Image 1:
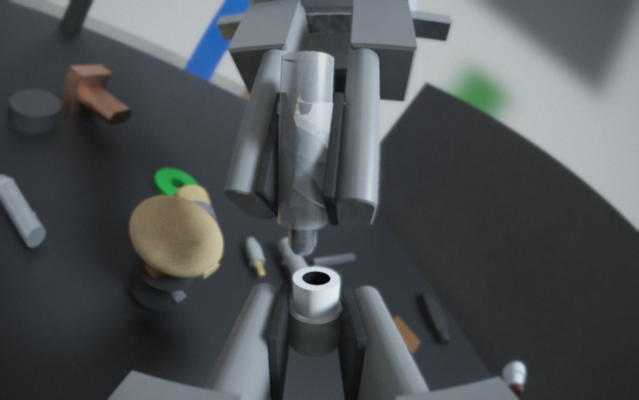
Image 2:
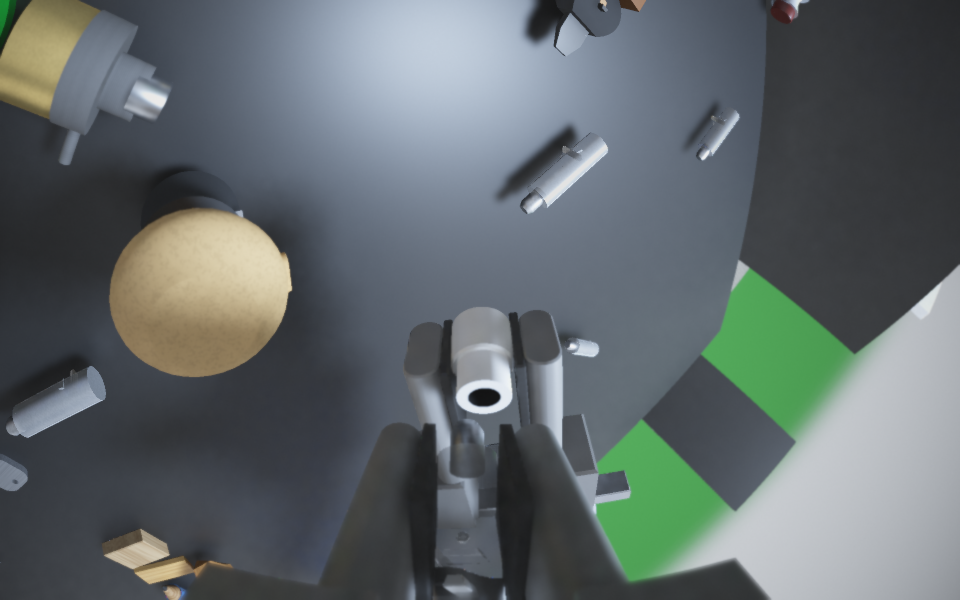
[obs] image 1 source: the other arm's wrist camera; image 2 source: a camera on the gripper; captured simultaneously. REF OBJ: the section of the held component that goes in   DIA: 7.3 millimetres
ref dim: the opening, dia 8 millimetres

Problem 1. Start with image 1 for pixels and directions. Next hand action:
Move the held component 4 mm to the right and 1 mm toward the viewer. Then push it straight in.
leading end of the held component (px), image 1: (302, 251)
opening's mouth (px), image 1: (316, 278)
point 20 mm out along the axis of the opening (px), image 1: (319, 208)
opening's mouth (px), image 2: (484, 397)
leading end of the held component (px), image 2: (466, 425)
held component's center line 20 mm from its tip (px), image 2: (467, 508)
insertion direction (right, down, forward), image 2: [-0.03, -0.64, 0.77]
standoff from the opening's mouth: 8 mm
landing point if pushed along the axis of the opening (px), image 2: (466, 397)
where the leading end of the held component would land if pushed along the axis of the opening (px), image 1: (301, 276)
